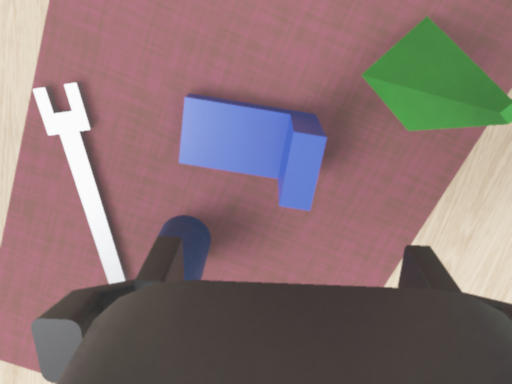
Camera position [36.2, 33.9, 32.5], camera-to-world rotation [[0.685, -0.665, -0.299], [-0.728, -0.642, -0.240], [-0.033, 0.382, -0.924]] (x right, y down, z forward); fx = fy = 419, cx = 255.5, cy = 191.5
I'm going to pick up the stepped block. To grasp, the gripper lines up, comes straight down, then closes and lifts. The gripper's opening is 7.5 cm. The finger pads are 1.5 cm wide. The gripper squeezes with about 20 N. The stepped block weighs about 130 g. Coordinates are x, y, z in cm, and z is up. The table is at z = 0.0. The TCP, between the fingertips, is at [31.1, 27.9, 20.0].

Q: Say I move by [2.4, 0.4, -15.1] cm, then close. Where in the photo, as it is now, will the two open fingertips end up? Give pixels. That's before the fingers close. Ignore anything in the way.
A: [246, 111] and [360, 114]

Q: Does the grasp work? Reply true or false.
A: false

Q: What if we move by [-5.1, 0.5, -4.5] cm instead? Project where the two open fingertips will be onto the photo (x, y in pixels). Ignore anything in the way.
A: [126, 267] and [282, 273]

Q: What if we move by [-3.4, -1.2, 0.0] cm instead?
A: [150, 333] and [349, 341]
